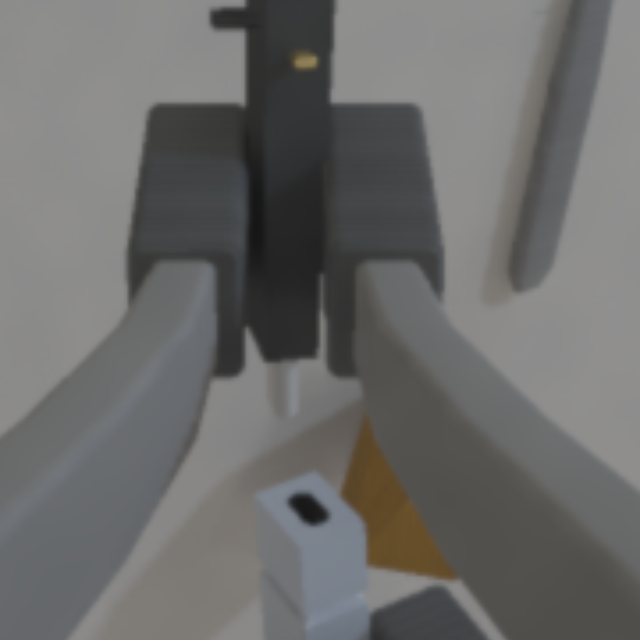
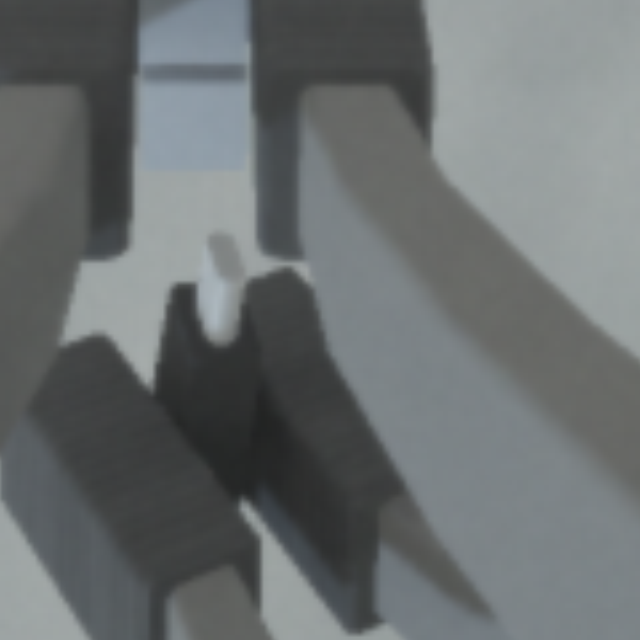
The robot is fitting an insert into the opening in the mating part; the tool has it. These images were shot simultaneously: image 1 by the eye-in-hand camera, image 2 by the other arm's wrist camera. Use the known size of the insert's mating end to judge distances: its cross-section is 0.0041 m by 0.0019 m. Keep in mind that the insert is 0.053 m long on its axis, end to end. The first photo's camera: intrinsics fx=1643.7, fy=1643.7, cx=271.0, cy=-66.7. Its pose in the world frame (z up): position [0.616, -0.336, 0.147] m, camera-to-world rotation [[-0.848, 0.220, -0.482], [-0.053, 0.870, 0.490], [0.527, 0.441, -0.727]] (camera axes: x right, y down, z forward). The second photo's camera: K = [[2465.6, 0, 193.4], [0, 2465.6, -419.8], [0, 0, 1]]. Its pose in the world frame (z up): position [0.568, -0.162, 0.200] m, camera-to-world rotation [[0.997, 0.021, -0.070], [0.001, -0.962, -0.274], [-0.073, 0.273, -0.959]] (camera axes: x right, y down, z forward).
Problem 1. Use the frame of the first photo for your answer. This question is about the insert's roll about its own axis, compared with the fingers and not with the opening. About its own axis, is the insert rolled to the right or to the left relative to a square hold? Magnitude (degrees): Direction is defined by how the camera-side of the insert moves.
right, 14 degrees
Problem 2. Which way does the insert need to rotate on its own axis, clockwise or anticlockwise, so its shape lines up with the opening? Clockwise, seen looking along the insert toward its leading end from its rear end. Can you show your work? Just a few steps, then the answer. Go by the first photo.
Across its leading end, its midline runs from (269, 406) to (292, 404)
Matched to the opening, that would run from (270, 408) to (291, 403)
So it's rolled about 14° clockwise
=> anticlockwise
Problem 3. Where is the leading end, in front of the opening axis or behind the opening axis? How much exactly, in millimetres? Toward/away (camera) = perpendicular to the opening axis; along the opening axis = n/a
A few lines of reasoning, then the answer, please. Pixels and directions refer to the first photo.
The first photo: leading end at (281, 405), opening at (308, 508)
The second photo: leading end at (225, 256), opening at (193, 121)
Let g be the gap along the axis, d the offset away from the first photo's camera, and s the offset to the right in the first photo
s ≈ -1.7 mm
In the first photo it looks 7.8 mm out along the axis: 0.8 g + 0.6 d = 7.8
In the second photo it looks 7.8 mm out along the axis: 0.75 g - 0.59 d + 0.29 s = 7.8
Solving: g = 10.4 mm, d = -0.9 mm
=> in front, 0.9 mm
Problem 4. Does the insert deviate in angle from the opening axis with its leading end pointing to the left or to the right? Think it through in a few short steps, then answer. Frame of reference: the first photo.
Leading end at (281, 405)
30 mm back along its center line: (288, 40)
If it were straight, that would be at (259, 52)
The difference has a component of 29.6 px to the right
At about 13.47 px/mm, that's 29.6 / 13.47 = 2.2 mm
Its rear end leans asin(2.2 / 30) = 4° that way, so its leading end points to the left
=> left
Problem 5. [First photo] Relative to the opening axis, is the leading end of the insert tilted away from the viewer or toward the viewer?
toward
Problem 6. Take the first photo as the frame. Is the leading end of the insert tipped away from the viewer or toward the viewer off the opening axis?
toward
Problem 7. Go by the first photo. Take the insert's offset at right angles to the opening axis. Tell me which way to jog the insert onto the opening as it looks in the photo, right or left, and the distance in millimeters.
Right, 1.7 millimeters
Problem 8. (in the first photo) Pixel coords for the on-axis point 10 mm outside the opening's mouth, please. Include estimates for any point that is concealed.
(302, 402)
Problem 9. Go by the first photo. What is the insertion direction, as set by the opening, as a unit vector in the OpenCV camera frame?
[0.06, 0.95, 0.30]
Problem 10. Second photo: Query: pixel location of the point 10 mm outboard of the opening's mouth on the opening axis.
(193, 250)
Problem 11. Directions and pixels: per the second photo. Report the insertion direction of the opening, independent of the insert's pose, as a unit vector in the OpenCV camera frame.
[0.00, -0.87, -0.49]
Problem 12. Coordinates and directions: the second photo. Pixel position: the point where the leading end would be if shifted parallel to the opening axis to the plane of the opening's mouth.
(226, 121)
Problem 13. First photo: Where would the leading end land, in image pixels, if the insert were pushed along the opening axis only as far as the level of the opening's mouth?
(288, 516)
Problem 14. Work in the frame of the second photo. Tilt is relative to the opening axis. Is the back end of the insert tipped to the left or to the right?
left
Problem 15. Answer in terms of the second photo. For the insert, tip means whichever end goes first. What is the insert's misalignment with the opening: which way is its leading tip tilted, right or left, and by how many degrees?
Right, 6 degrees
